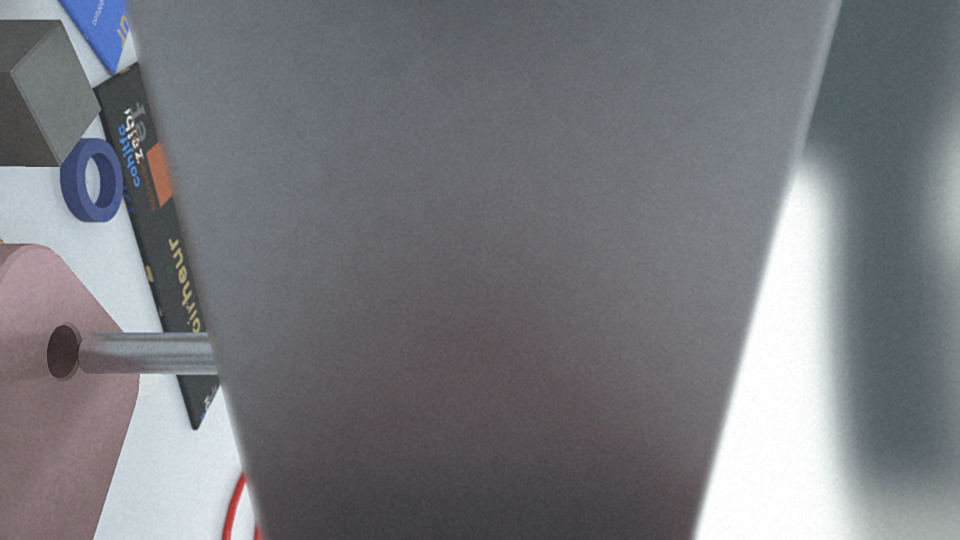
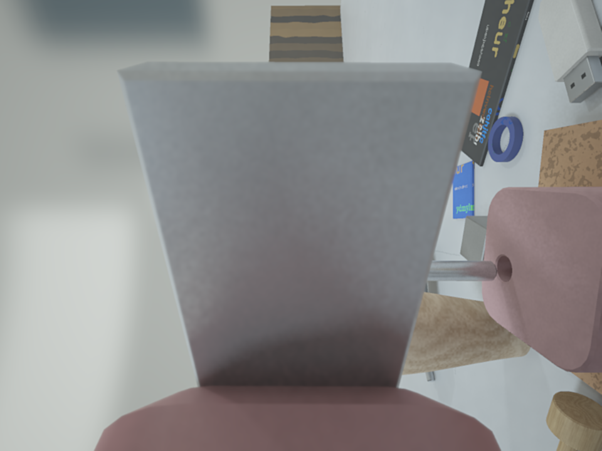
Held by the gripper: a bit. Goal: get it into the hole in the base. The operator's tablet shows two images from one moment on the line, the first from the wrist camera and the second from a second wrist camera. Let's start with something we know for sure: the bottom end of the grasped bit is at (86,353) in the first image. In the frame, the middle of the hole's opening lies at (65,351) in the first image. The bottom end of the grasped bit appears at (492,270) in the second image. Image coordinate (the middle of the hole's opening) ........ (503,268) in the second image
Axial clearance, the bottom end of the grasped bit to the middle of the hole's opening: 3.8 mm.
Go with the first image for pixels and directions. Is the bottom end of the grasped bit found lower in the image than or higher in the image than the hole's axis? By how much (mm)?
0 mm
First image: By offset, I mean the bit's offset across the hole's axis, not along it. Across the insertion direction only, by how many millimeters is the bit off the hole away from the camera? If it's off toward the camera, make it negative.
-1 mm
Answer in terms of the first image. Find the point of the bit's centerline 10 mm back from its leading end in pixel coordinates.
(149,353)
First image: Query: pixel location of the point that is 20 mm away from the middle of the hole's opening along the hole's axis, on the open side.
(190,352)
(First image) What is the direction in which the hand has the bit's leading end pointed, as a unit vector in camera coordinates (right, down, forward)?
[-1.00, 0.00, 0.00]
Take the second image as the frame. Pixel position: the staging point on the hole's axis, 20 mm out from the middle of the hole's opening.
(441,268)
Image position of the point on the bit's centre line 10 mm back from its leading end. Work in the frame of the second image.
(461,270)
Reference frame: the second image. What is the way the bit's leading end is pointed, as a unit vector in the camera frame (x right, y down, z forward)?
[1.00, 0.00, 0.00]
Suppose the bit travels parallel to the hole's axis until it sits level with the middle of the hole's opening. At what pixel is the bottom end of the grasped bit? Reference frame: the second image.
(503,270)
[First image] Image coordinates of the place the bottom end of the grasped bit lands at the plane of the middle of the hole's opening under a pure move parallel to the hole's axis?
(62,352)
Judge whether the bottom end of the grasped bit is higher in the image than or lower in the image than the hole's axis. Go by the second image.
Lower
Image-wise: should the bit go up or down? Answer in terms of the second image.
Up
